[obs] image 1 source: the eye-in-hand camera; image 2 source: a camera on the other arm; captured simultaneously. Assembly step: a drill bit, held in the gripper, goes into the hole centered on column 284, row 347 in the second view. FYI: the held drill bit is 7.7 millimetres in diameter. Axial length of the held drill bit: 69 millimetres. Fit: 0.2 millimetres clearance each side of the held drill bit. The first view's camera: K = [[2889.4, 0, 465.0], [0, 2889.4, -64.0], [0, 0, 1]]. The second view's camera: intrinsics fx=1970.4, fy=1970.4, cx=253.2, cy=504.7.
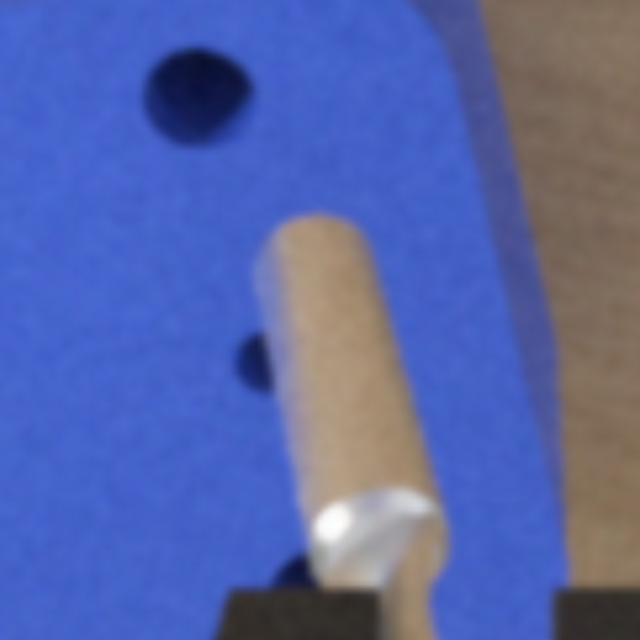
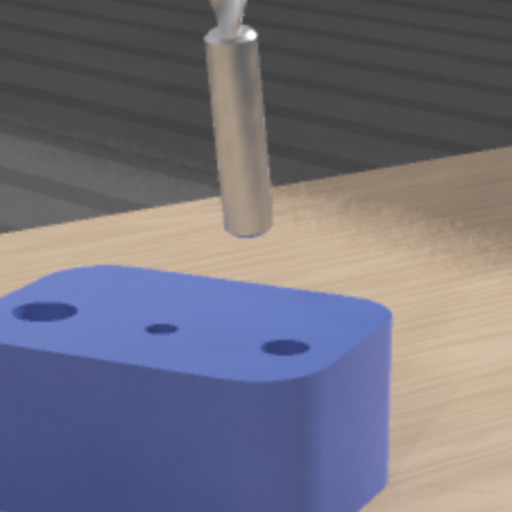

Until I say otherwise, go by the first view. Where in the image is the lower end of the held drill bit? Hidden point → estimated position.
(313, 261)
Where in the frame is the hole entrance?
(199, 99)
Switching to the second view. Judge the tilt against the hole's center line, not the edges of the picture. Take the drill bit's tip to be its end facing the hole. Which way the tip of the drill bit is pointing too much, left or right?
It points too much to the right.
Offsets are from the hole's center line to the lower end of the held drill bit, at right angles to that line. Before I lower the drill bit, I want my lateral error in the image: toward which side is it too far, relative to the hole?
The left.
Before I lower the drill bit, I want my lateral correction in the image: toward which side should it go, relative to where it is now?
The right.
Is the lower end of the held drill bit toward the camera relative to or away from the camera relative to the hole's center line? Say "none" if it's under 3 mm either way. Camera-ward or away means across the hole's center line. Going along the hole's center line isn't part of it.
toward
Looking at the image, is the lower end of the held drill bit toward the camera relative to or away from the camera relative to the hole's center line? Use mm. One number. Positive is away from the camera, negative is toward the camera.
-7.1
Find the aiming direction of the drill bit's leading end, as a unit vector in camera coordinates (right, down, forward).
[0.09, 0.85, 0.52]
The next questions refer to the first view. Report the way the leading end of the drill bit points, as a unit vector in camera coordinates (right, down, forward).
[-0.17, -0.41, 0.90]
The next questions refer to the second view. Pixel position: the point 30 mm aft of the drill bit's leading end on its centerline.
(230, 39)
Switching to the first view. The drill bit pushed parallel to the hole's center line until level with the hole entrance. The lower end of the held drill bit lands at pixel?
(327, 100)
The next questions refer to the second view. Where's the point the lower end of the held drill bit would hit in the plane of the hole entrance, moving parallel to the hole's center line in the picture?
(249, 361)
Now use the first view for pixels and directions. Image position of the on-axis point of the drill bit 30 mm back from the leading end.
(379, 543)
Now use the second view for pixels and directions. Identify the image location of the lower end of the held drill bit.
(249, 229)
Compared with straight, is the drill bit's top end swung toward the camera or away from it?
The top end is swung toward the camera.
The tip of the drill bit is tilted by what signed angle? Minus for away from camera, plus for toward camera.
-8.4°
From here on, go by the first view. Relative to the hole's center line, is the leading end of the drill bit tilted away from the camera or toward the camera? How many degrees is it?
away, 2.5°
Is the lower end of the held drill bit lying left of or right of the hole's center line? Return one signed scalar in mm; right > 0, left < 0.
9.0
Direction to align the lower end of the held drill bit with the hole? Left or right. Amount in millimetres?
left, 9.0 mm
